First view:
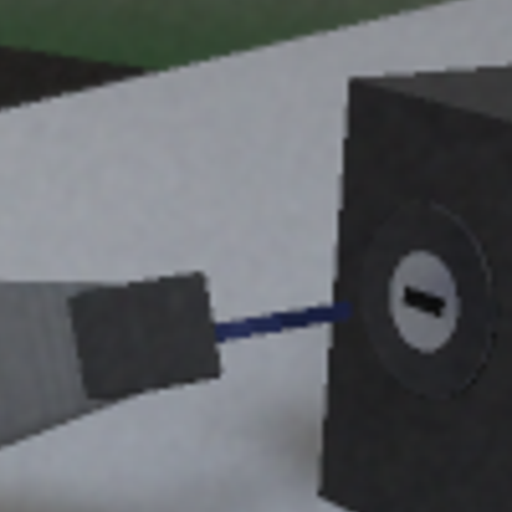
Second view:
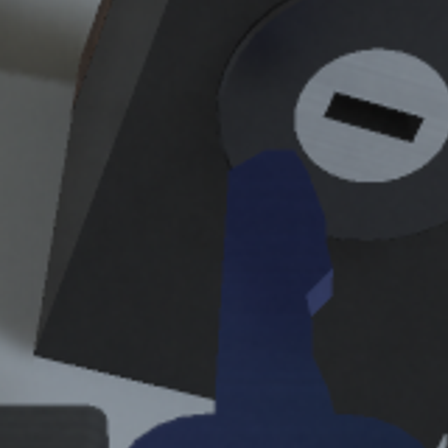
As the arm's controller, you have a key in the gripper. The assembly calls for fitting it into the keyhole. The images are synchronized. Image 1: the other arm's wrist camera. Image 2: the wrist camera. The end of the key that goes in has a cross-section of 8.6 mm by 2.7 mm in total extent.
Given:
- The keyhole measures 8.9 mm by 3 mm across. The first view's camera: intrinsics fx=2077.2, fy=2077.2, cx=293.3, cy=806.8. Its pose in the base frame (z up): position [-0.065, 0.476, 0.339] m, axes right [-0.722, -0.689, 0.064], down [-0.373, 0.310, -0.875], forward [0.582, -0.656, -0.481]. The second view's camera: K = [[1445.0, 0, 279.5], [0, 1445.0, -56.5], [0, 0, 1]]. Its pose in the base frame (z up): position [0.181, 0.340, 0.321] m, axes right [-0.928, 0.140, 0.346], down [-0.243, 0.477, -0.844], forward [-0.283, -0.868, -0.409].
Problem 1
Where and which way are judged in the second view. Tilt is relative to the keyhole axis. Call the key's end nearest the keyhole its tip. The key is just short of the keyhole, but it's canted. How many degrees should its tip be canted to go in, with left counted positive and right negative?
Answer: +3°
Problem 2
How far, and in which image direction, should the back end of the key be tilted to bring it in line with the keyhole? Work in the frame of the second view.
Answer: 3° to the right
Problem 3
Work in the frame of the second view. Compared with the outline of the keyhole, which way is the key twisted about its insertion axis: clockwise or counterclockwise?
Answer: It's twisted counterclockwise.
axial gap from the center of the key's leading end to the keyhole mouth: 7.8 mm
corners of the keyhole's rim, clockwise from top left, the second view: x=334, y=91, x=424, y=117, x=412, y=142, x=323, y=117
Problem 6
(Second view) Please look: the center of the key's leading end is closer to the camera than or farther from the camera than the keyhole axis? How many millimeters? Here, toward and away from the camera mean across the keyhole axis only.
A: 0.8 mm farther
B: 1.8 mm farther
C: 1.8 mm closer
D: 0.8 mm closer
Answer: C
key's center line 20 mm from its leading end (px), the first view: x=239, y=329
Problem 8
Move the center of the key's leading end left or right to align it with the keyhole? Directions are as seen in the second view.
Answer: right
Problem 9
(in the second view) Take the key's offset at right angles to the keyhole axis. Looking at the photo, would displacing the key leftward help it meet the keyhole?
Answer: No
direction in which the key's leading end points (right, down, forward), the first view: [0.79, -0.27, 0.55]
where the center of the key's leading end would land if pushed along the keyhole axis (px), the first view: x=383, y=303
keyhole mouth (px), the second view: x=374, y=117
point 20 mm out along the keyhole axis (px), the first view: x=323, y=319
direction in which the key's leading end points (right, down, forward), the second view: [0.00, -0.46, 0.89]
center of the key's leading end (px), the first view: x=345, y=310
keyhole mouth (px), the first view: x=423, y=301
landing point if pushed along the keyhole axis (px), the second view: x=276, y=112
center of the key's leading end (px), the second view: x=279, y=162
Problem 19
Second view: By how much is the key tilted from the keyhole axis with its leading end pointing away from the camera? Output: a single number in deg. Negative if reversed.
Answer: 0
